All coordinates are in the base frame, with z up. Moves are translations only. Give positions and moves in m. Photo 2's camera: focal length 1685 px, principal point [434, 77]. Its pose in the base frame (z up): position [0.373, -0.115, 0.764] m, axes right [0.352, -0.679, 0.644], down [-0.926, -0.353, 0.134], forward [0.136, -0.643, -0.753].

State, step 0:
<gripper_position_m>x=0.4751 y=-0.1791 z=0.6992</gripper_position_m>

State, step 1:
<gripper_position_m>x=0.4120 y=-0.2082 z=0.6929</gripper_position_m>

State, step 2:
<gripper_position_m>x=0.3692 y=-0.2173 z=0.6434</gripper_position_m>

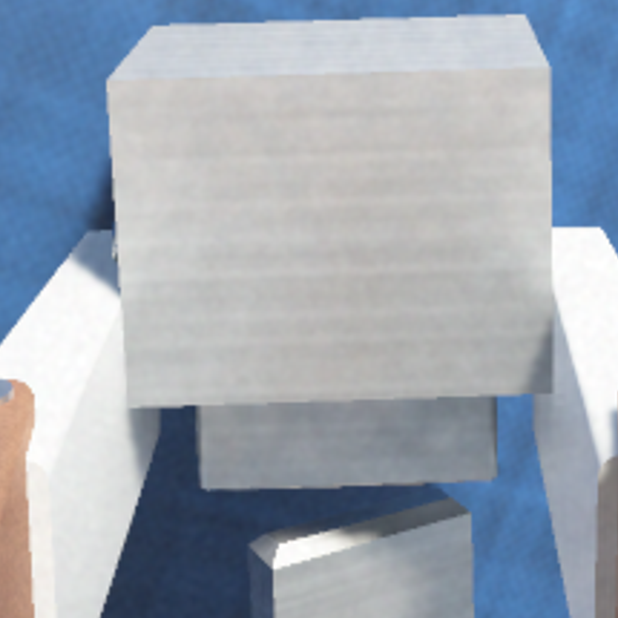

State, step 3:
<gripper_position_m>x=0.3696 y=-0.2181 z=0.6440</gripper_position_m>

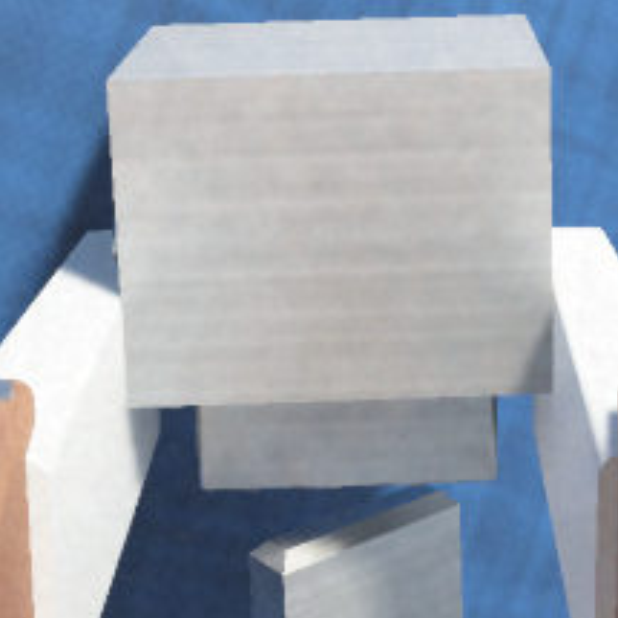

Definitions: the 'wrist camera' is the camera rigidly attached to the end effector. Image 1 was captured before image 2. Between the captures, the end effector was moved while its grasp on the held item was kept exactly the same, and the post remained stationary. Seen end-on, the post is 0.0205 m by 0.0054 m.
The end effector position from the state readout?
x=0.3696 y=-0.2181 z=0.6440

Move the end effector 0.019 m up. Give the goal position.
x=0.3696 y=-0.2181 z=0.6630

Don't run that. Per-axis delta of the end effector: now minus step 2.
x=0.0004 y=-0.0008 z=0.0006
